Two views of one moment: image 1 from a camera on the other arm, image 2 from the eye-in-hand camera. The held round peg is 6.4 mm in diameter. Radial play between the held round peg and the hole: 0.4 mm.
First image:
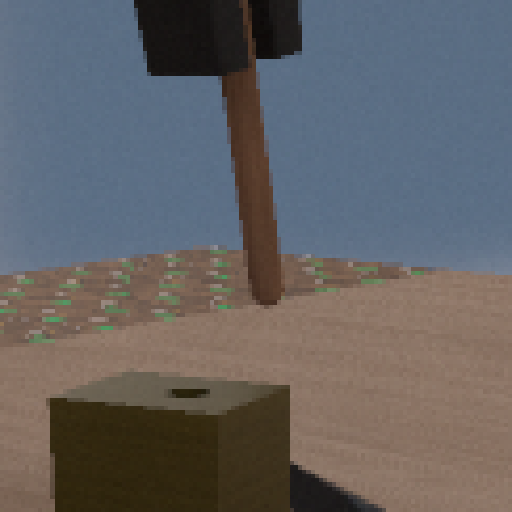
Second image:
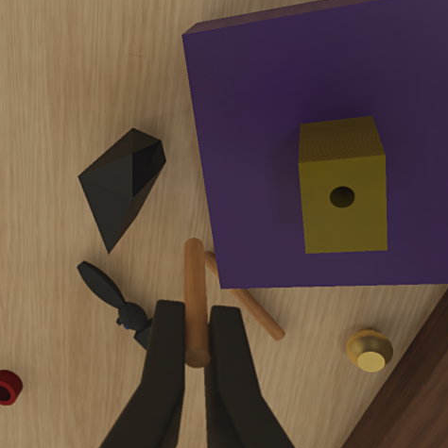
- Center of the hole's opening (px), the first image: [188, 392]
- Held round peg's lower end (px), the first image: [269, 305]
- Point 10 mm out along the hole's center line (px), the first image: [186, 329]
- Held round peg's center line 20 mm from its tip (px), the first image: [255, 197]
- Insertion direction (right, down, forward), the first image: [0.02, 0.97, 0.26]
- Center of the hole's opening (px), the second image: [342, 197]
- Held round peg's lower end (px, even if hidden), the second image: [193, 243]
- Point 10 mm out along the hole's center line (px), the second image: [343, 211]
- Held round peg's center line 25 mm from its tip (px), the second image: [194, 285]
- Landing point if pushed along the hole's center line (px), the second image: [197, 233]
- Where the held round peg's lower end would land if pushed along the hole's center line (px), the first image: [269, 342]

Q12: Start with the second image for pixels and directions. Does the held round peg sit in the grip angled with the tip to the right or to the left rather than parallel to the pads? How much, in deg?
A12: 0.0°

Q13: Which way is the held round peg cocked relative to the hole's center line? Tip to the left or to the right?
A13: Left

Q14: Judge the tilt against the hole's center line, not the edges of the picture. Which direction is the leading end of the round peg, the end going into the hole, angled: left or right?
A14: left

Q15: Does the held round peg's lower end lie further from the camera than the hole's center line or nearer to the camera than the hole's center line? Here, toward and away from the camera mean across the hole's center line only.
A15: Further

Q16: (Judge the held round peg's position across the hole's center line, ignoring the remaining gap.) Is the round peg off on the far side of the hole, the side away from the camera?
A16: Yes
